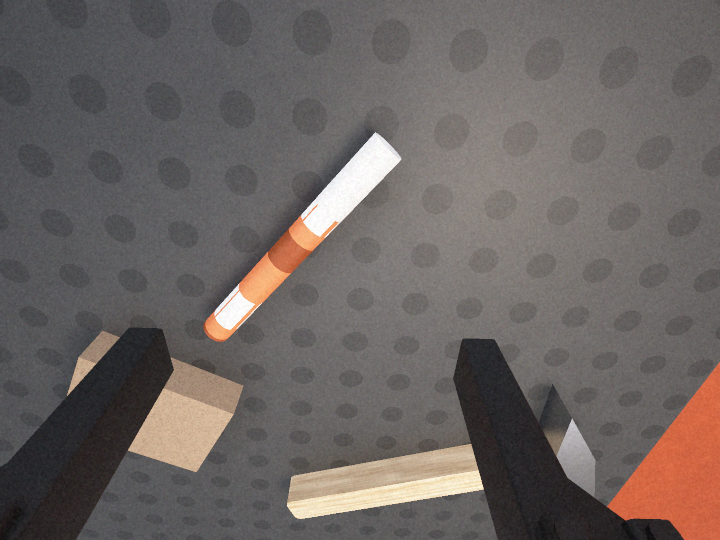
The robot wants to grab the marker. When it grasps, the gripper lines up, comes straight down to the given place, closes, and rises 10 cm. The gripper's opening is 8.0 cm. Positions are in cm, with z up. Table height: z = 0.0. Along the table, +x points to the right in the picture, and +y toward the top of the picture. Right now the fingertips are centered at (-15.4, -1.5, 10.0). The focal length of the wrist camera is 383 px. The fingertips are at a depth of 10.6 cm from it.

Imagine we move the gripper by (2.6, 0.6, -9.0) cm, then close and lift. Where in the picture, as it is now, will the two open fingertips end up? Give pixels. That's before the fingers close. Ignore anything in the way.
(303, 209) and (472, 215)

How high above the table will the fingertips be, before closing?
1.0 cm

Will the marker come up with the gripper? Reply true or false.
false

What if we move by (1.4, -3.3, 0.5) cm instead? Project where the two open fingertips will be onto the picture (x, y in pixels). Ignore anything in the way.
(234, 442) and (493, 449)

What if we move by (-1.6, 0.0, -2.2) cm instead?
(150, 303) and (395, 311)
